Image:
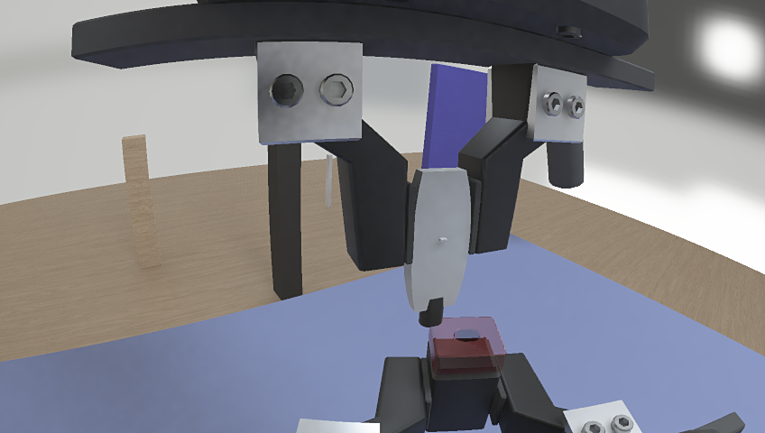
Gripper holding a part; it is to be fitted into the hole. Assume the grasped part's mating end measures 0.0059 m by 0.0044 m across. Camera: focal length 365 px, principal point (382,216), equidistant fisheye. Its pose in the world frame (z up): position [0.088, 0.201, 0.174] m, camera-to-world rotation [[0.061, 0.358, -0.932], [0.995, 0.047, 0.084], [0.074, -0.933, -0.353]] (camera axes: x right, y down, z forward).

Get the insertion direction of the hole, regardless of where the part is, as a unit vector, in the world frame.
[0.01, 0.06, -1.00]

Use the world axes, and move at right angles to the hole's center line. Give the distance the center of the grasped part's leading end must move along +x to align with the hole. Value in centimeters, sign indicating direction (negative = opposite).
0.33

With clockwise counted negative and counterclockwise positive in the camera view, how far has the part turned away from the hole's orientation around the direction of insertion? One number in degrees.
+20°

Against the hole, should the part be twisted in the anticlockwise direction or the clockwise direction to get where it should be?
clockwise

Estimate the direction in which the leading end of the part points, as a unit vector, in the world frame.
[0.05, 0.06, -1.00]

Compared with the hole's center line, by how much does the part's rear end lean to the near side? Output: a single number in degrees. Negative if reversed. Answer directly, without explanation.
-2

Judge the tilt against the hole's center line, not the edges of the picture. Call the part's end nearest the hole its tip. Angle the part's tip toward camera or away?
away

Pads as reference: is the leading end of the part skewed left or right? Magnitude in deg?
0°

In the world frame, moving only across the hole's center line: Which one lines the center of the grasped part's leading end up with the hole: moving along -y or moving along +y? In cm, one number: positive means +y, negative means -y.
0.87
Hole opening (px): (467,334)
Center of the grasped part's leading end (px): (430,321)
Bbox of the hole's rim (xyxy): [454, 328, 479, 340]
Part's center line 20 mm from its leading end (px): (436,246)
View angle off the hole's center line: 52°
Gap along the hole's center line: 0.22 cm
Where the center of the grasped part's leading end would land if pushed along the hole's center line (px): (429,328)
